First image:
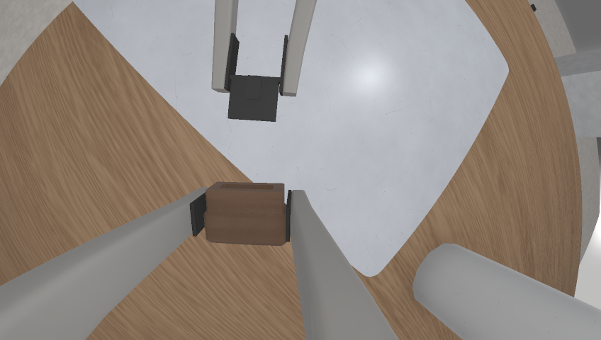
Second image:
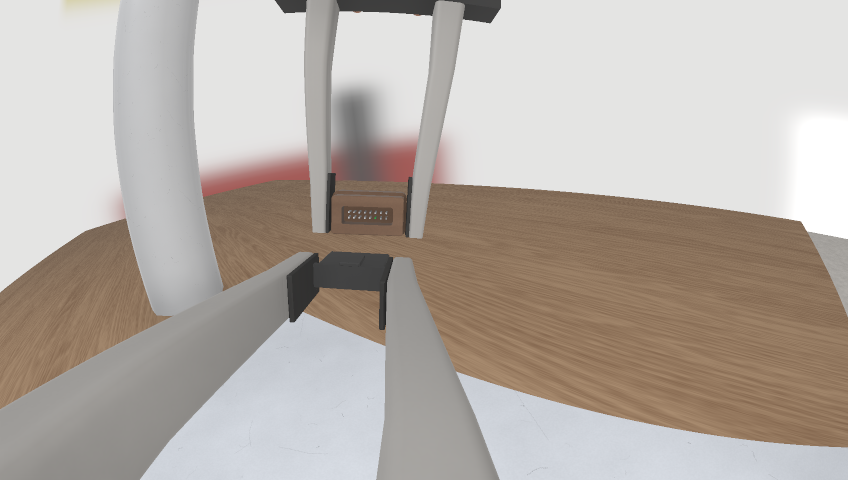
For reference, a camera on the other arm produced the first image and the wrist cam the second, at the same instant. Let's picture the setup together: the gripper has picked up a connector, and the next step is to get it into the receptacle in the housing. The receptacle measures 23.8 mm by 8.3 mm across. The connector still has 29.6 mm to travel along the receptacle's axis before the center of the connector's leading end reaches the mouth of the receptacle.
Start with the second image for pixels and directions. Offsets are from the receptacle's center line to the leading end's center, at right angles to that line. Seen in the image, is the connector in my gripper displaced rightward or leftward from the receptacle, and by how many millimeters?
Leftward, 0.9 mm
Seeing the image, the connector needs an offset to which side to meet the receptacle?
The right
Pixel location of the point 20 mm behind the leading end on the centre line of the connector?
[349, 277]
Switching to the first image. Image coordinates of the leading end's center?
[251, 120]
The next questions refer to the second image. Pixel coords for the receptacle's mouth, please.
[367, 215]
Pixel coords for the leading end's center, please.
[359, 262]
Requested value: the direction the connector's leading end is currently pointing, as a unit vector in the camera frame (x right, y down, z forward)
[-0.01, -0.19, 0.98]
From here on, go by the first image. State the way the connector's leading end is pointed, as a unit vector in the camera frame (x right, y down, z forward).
[-0.09, 0.98, 0.16]
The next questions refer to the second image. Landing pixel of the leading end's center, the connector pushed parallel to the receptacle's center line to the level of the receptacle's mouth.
[366, 246]
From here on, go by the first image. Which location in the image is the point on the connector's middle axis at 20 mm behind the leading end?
[255, 79]
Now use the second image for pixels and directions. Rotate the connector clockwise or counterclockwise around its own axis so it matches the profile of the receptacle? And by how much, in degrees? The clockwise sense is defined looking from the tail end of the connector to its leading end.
0 deg
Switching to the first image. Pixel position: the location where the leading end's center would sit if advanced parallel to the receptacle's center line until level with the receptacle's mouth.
[251, 180]
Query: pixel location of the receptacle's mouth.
[246, 186]
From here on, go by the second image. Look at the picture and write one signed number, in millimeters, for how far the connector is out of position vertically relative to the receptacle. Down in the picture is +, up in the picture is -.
+14.2 mm
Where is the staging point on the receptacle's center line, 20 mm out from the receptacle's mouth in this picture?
[362, 221]
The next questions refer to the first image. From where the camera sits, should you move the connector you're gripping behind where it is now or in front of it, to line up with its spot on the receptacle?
In front
